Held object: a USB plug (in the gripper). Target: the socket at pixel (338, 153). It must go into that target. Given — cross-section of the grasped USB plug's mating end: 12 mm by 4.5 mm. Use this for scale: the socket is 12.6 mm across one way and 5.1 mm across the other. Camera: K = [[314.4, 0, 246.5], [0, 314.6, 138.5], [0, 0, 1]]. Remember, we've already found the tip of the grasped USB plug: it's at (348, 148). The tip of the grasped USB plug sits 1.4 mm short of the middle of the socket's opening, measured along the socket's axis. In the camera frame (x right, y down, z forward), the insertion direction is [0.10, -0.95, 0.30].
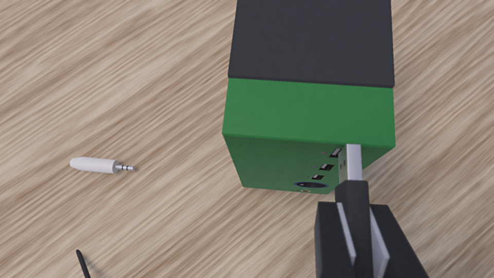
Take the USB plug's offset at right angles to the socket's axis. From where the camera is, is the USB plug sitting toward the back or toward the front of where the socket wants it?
front
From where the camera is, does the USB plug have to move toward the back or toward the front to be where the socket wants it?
back
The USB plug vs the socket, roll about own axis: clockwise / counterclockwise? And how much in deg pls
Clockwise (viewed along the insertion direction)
0.0 deg
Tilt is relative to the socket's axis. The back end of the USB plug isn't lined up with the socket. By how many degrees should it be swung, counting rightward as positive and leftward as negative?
-2.1°
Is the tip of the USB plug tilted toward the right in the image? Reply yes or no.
no
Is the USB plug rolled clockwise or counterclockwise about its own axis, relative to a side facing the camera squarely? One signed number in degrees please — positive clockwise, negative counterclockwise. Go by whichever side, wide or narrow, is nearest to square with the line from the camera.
14.9
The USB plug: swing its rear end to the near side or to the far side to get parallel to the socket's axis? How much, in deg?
Near side, 0.7 deg
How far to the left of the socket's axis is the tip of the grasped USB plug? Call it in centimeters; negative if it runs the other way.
-0.3
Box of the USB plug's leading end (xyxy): [338, 143, 360, 153]
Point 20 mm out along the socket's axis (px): (338, 207)
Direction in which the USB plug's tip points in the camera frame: [0.06, -0.95, 0.30]
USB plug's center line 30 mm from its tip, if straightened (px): (348, 241)
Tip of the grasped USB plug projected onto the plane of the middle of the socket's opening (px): (348, 144)
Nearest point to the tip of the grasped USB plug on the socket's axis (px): (338, 157)
